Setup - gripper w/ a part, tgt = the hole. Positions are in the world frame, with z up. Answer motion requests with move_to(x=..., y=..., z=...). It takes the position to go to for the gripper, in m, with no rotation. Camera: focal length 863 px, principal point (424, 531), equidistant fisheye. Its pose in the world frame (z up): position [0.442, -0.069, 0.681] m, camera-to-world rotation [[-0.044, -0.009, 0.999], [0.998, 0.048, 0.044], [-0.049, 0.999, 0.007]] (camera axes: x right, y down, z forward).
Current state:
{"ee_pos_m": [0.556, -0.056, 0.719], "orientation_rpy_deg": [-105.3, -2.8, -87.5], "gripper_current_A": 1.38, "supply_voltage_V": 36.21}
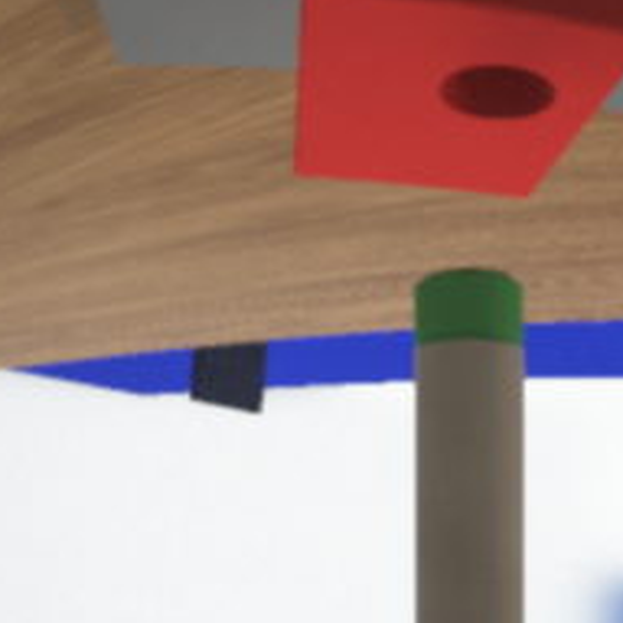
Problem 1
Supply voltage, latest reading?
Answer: 36.21 V
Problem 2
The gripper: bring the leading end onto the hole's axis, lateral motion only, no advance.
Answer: move_to(x=0.558, y=-0.053, z=0.719)
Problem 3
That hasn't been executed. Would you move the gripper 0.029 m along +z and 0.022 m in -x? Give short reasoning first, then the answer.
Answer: Now at [0.556, -0.056, 0.719]
Move by [-0.022, 0.000, 0.029]
x: 0.556 - 0.022 = 0.534
y: -0.056 + 0.000 = -0.056
z: 0.719 + 0.029 = 0.748
Final answer: move_to(x=0.534, y=-0.056, z=0.748)
